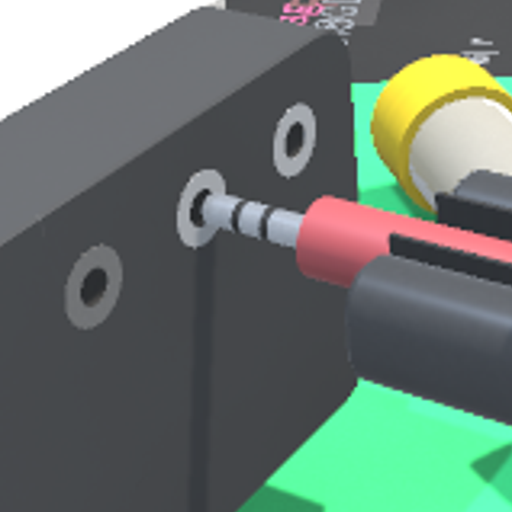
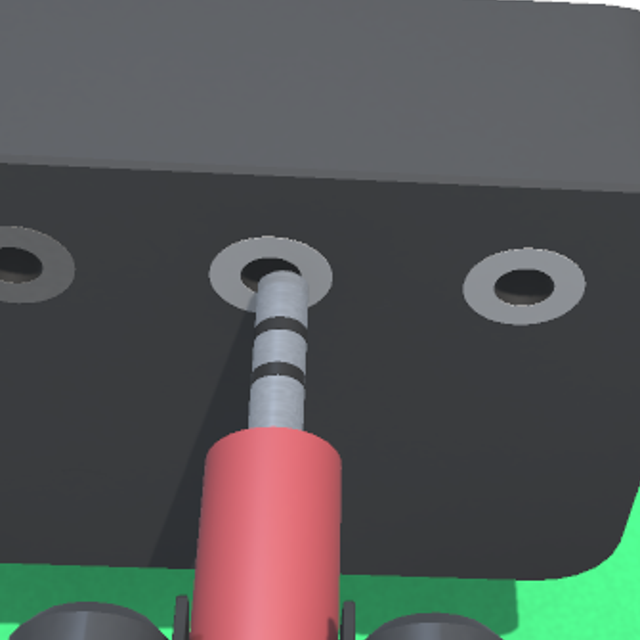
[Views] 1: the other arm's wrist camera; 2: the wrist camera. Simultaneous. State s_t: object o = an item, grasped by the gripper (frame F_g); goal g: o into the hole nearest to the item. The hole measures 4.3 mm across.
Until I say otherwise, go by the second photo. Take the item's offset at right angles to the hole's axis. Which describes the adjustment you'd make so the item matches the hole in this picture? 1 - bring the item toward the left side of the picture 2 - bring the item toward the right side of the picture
1

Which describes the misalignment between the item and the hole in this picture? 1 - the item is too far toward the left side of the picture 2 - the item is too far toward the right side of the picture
2
